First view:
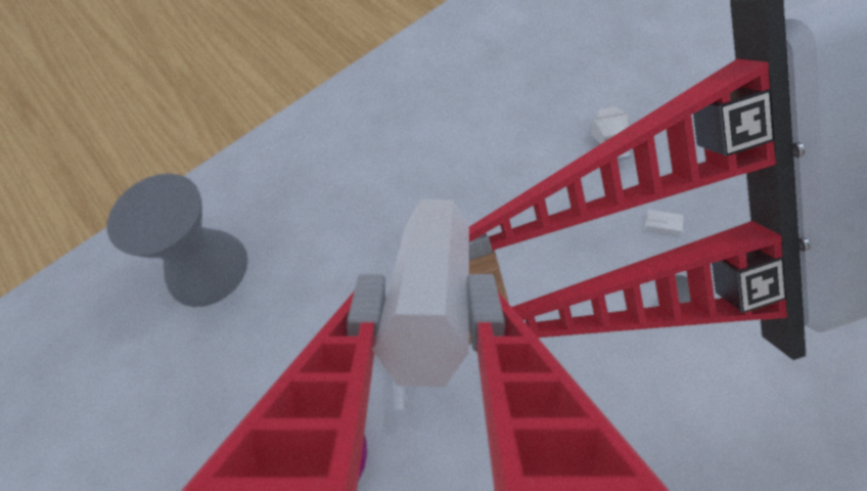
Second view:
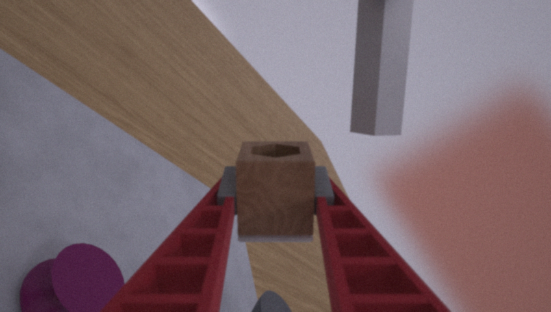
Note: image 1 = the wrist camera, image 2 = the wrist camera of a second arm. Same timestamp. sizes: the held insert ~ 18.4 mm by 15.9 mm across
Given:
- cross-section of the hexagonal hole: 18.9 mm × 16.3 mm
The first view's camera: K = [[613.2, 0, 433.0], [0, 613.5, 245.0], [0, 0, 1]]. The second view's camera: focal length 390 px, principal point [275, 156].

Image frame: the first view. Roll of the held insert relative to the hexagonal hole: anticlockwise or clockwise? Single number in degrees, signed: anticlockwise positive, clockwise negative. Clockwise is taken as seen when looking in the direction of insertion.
-16

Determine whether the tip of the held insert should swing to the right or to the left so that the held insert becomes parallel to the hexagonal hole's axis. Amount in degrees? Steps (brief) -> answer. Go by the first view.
Tip at [437, 225]
50 mm back along its center line: [426, 306]
If it were straight, that would be at [436, 308]
The difference has a component of 9.7 px to the left
At about 4.6 px/mm, that's 9.7 / 4.6 = 2.1 mm
Its rear end leans asin(2.1 / 50) = 2° that way, so its tip points to the right
Answer: left, 2°

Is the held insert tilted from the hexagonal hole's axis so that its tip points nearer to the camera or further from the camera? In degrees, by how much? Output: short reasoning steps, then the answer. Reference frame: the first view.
If it were straight, the held insert would be seen about 21° from end-on
It's seen about 21° from end-on
Its rear end leans 21 - 21 = 0°
Answer: 0°

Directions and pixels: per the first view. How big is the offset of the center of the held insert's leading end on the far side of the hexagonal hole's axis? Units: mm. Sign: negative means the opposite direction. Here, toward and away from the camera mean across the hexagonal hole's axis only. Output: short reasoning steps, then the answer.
The first view: tip at [437, 225], hexagonal hole at [466, 310]
The second view: tip at [375, 131], hexagonal hole at [275, 150]
Let g be the gap along the axis, d the offset away from the first view's camera, and s the offset to the right in the first view
s ≈ -7.8 mm
In the first view it looks -25.3 mm out along the axis: 0.49 g + 0.87 d + 0.04 s = -25.3
In the second view it looks 6.3 mm out along the axis: 0.97 g + 0.06 d - 0.24 s = 6.3
Solving: g = 6.6 mm, d = -32.4 mm
Answer: -32.4

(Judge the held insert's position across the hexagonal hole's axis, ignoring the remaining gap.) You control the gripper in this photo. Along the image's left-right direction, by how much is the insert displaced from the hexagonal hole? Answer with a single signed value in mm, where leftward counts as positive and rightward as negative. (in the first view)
+7.8 mm

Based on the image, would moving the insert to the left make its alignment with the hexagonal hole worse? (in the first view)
Yes

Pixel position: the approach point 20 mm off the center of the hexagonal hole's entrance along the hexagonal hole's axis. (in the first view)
[469, 344]

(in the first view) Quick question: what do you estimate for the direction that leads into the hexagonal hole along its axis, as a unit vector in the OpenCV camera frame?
[0.01, -0.39, 0.92]

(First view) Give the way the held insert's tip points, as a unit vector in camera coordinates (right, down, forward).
[0.05, -0.38, 0.92]

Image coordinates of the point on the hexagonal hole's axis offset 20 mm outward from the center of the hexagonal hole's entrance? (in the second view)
[275, 90]

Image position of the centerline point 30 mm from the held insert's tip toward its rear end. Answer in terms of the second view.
[382, 37]

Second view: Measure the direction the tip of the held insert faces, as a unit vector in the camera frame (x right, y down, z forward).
[-0.02, 0.97, 0.23]

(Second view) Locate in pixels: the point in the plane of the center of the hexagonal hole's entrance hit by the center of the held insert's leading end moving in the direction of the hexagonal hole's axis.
[374, 149]

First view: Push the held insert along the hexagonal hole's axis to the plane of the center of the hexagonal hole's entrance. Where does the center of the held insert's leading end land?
[437, 218]

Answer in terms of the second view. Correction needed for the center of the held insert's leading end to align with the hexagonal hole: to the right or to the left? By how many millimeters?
left, 32.9 mm

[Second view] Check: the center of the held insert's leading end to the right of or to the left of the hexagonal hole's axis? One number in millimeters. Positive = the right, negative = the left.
32.9
